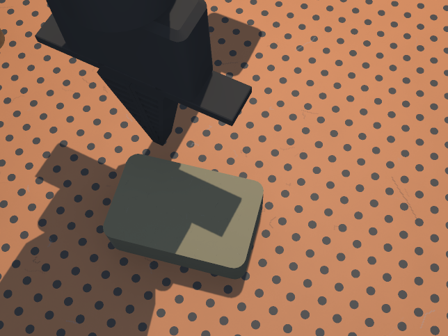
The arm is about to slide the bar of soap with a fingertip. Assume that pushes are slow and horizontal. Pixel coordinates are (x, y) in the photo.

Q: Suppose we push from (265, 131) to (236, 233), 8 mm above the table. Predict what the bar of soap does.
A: It slides, and turns clockwise by about 30° (seen from above).

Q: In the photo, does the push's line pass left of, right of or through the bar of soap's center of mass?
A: Right of it

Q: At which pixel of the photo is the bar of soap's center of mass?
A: (186, 215)
